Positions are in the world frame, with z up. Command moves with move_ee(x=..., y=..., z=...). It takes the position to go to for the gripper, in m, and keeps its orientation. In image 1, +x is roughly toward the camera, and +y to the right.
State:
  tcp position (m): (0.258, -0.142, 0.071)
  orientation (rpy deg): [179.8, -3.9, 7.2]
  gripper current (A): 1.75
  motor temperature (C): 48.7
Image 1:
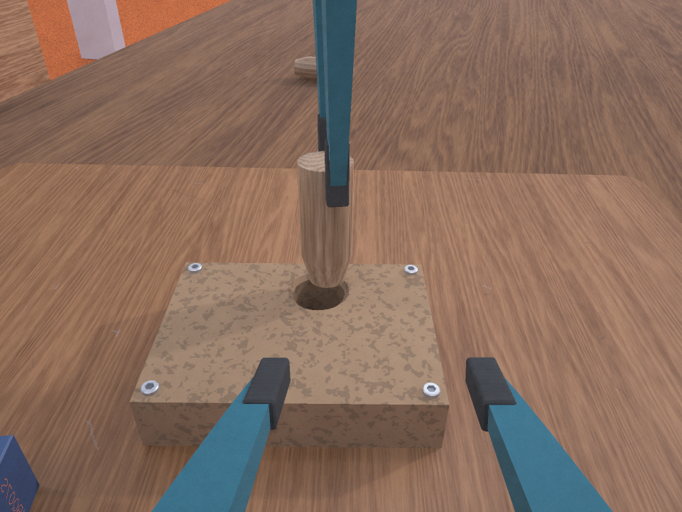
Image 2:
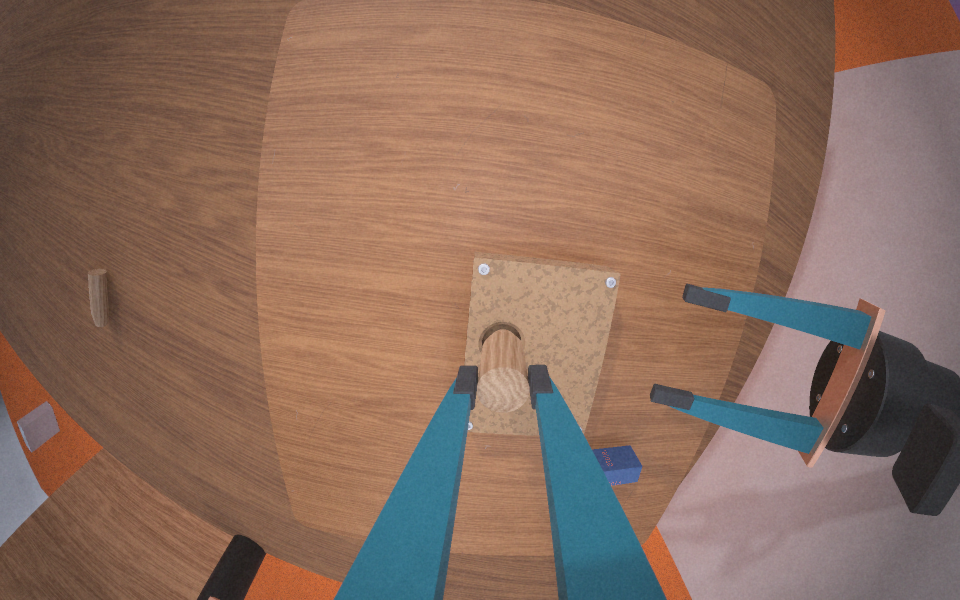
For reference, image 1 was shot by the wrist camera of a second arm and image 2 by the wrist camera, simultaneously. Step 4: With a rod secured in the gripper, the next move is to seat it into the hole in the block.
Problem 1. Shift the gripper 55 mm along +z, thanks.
move_ee(x=0.258, y=-0.142, z=0.126)
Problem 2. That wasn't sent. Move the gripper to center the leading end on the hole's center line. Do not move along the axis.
move_ee(x=0.258, y=-0.146, z=0.071)
